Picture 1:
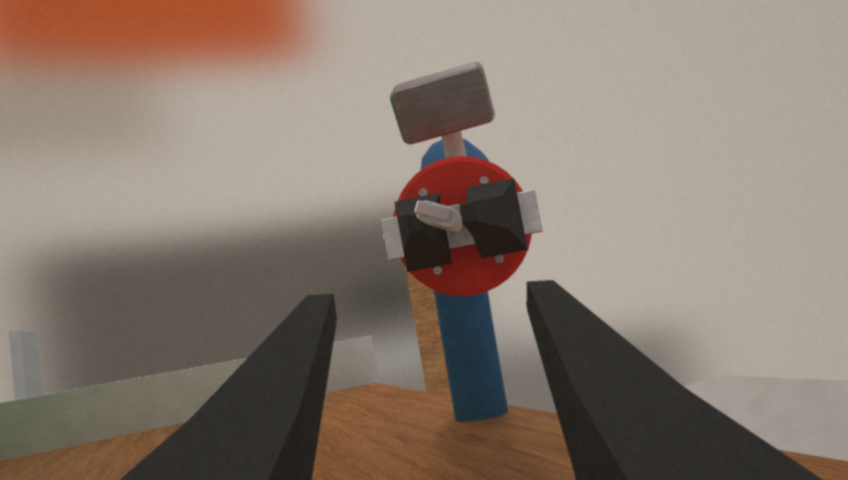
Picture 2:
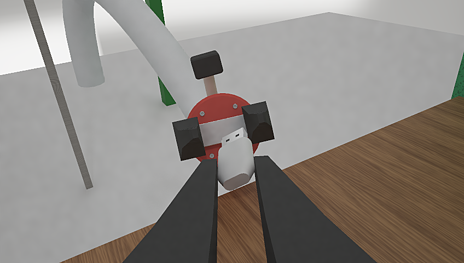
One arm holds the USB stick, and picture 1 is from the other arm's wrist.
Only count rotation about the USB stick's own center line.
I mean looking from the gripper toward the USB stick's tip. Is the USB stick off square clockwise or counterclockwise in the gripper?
Counterclockwise
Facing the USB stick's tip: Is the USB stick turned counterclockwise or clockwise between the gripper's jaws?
Clockwise
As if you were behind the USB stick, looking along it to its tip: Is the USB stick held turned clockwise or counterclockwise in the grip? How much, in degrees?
26° counterclockwise
